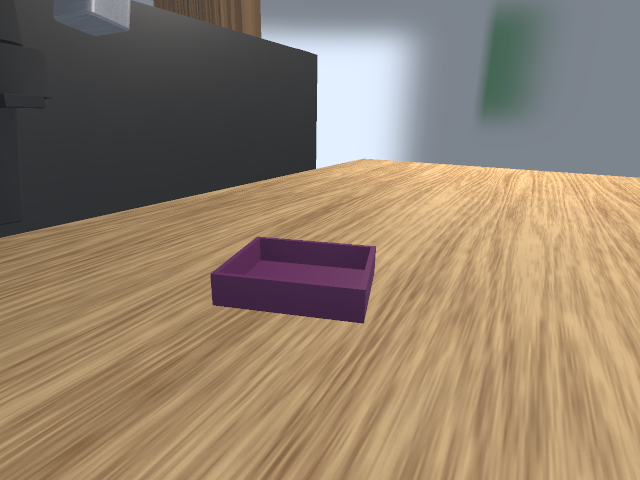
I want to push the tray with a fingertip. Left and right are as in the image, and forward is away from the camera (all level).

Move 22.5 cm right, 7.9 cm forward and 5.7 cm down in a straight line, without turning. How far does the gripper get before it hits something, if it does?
About 22.6 cm
